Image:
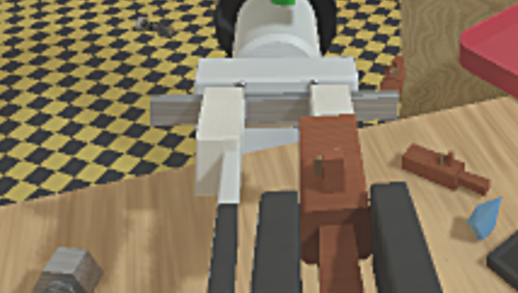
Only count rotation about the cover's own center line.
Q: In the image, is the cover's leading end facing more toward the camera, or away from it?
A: away
